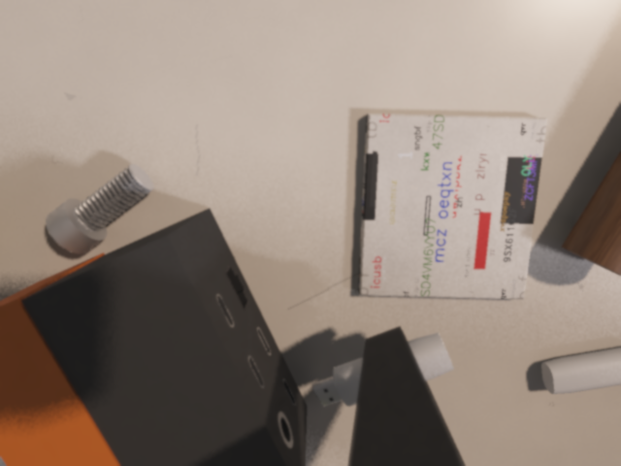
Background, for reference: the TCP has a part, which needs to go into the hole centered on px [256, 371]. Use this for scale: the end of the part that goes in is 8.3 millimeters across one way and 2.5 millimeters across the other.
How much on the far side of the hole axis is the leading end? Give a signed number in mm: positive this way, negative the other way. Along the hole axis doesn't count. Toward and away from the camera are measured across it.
10.4
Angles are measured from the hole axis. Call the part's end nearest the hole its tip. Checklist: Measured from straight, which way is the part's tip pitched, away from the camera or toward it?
The tip is pitched 5.9° away from the camera.
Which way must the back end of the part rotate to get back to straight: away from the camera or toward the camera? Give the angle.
Away from the camera, 5.9°
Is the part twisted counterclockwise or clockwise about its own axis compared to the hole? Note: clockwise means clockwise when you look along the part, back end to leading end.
Counterclockwise
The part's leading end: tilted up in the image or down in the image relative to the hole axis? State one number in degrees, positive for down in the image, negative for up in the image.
-1.8
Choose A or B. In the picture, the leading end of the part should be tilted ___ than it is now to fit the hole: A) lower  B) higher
A
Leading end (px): (317, 395)
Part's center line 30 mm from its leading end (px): (418, 360)
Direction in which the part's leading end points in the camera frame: [-0.90, 0.39, 0.20]
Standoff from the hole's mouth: 11.5 mm
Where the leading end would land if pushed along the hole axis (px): (280, 409)
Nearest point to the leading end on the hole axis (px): (295, 356)
